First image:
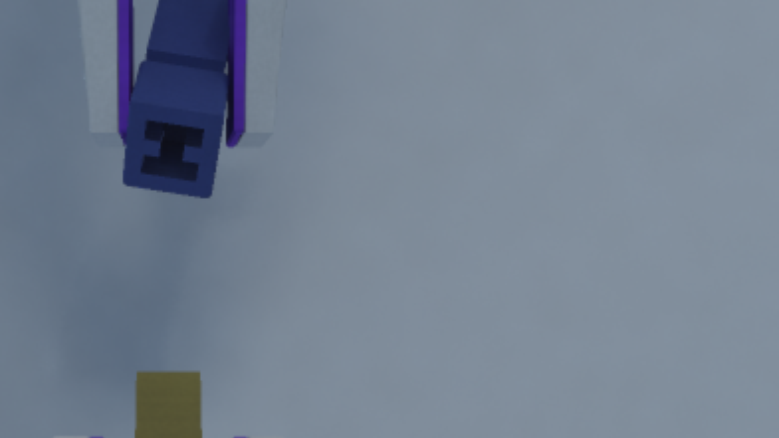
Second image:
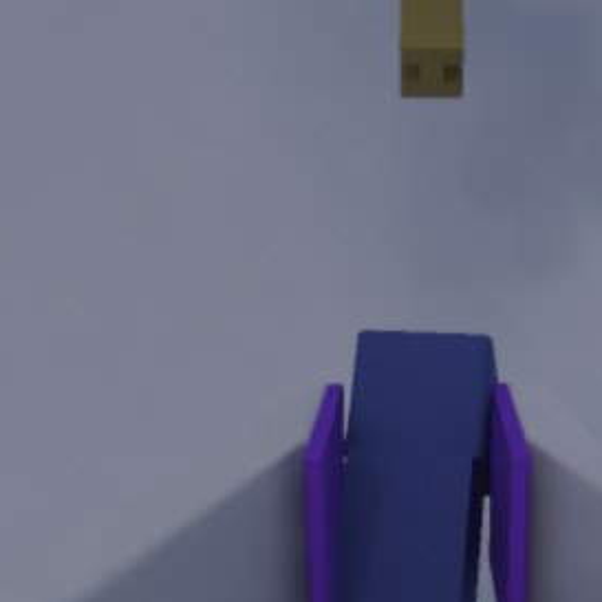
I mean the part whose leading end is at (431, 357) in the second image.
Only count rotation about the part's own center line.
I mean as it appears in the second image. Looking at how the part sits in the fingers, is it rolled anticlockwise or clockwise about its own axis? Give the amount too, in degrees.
anticlockwise, 6.8°
